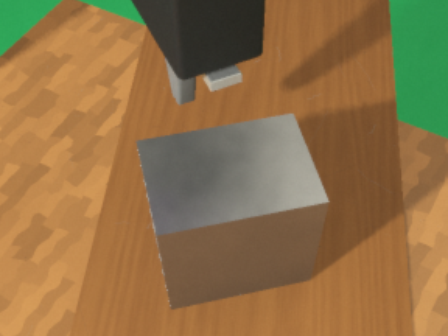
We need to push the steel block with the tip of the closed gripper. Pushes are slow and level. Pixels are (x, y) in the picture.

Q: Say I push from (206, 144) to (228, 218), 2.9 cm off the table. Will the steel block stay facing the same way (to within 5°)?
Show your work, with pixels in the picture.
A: In the picture, it goes mostly down.
The center of mass is at (229, 215). Projected to the push's height, it's at (229, 226).
The push's line passes through the center of mass.
Pushing down, through the center of mass, slides it with almost no turn.
Answer: Yes
